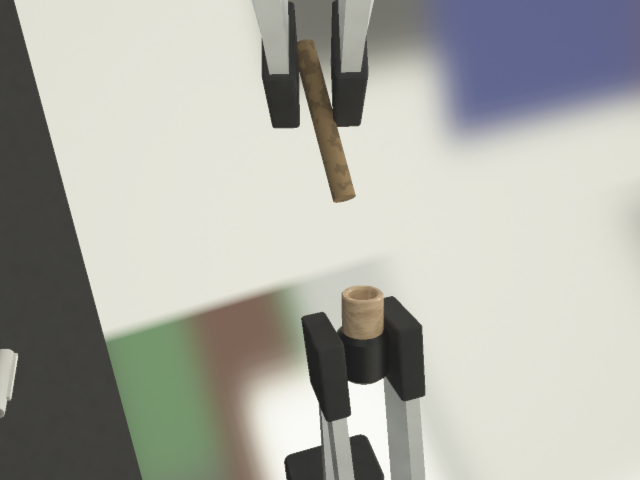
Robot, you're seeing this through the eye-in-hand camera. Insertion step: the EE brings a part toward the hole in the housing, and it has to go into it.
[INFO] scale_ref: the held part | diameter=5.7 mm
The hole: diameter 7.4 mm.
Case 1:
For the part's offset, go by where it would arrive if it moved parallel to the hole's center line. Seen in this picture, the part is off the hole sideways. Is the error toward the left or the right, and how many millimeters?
Toward the left, 4 mm

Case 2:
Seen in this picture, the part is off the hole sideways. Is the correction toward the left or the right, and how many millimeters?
Toward the right, 4 mm

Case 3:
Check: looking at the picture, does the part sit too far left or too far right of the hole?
Too far left

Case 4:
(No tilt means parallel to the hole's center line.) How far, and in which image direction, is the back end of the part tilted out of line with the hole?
14° to the left

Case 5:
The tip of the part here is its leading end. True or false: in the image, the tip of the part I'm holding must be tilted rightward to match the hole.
False

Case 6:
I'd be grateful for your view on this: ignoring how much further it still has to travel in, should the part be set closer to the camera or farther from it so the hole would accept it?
farther

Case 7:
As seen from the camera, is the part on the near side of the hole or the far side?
near

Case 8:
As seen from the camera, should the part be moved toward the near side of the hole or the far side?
far

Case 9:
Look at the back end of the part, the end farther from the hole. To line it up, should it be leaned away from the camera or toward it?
Toward it
